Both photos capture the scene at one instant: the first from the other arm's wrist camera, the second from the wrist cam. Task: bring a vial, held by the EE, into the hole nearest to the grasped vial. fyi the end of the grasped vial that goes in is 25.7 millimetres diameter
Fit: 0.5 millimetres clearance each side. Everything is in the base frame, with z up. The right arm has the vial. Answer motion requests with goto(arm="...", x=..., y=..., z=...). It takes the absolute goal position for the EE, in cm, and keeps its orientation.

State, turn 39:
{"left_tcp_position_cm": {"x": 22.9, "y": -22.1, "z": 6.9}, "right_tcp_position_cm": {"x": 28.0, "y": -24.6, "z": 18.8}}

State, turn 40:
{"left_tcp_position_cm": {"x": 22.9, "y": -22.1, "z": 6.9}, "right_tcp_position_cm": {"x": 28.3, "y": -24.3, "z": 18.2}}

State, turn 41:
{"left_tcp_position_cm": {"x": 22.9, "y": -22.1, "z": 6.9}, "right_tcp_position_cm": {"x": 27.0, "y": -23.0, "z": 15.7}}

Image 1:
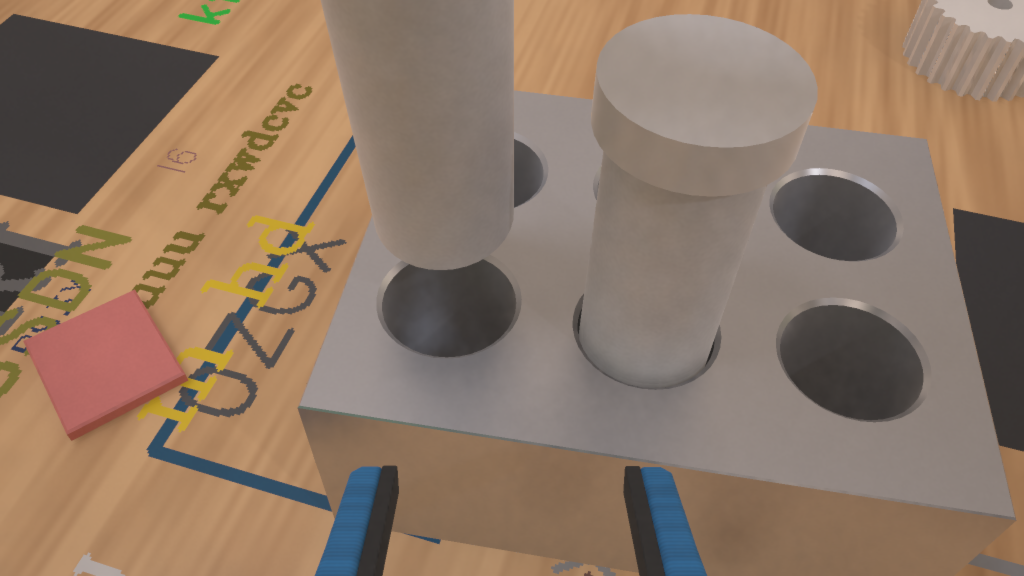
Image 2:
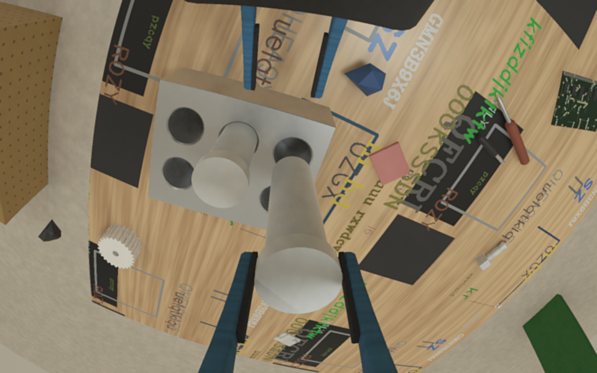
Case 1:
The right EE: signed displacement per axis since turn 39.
{"x": -1.0, "y": 1.6, "z": -3.1}

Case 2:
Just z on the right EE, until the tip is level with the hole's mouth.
goto(arm="right", x=27.0, y=-23.0, z=13.8)
